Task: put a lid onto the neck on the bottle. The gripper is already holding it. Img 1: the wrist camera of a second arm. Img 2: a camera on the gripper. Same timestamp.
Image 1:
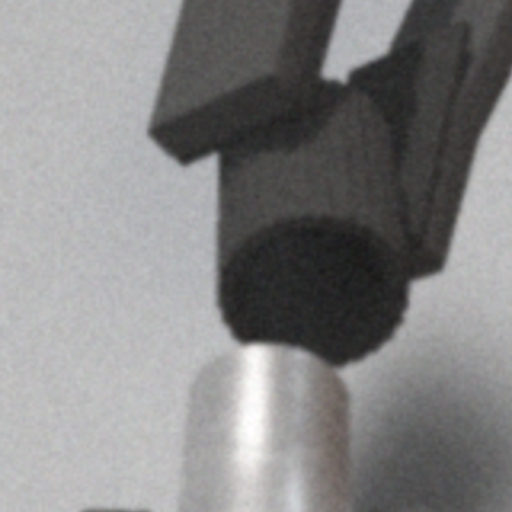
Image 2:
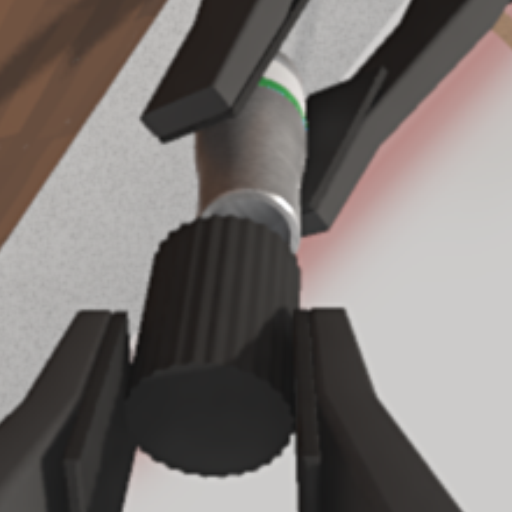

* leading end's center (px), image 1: [314, 297]
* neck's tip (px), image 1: [269, 401]
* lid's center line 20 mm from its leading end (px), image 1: [308, 203]
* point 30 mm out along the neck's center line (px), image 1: [277, 226]
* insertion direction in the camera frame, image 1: [0.00, 0.81, -0.59]
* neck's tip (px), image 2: [247, 237]
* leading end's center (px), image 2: [226, 274]
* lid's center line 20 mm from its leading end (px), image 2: [215, 363]
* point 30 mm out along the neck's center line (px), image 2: [244, 342]
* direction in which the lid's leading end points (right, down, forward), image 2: [0.04, -0.71, 0.70]
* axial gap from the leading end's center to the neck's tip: 17 mm
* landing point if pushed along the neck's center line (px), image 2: [229, 218]
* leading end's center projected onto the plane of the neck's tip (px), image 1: [311, 402]
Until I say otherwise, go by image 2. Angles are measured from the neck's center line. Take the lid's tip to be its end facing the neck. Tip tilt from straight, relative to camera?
6° toward the camera.
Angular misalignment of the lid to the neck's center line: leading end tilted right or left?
right
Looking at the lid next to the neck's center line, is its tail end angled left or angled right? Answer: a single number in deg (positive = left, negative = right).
3
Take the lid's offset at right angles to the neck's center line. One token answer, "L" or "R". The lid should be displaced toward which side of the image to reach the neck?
R
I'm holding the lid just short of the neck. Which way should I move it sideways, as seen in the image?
Right.
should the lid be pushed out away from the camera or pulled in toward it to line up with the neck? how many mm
pushed out away from the camera, 4 mm
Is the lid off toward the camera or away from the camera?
toward the camera
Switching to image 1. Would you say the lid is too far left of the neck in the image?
No
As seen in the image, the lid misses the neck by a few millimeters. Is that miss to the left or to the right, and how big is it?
To the right, 5 mm
